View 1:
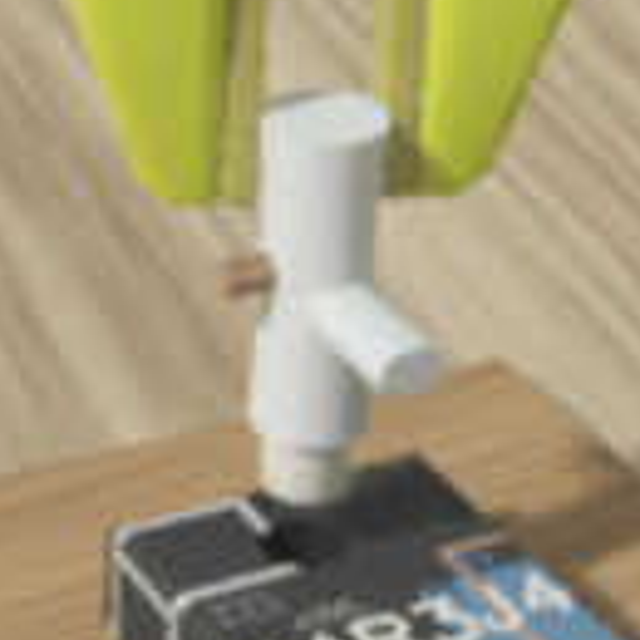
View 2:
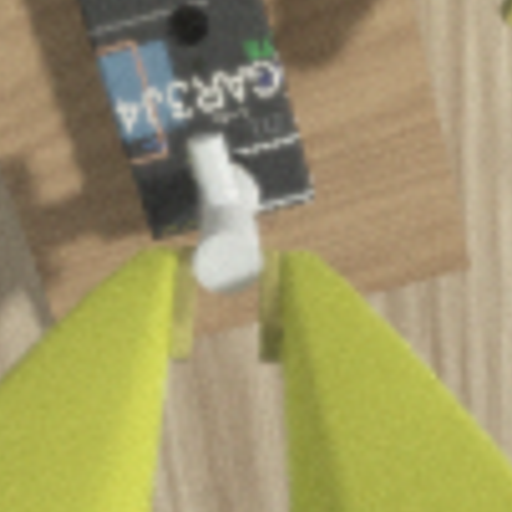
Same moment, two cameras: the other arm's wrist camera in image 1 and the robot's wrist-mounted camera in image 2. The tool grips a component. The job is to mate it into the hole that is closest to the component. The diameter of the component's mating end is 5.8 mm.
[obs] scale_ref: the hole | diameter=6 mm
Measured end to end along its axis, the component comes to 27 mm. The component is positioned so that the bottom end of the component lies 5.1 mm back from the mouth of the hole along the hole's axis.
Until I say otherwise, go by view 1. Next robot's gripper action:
It's lined up and straight, so push it straight in.
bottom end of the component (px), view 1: [306, 481]
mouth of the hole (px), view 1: [302, 543]
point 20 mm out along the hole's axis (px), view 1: [317, 284]
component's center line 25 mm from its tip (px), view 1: [323, 143]
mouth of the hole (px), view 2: [229, 171]
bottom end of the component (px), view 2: [229, 183]
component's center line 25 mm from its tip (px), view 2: [228, 257]
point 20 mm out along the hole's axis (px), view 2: [228, 225]
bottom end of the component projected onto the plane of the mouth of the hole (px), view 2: [229, 170]
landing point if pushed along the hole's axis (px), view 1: [302, 544]
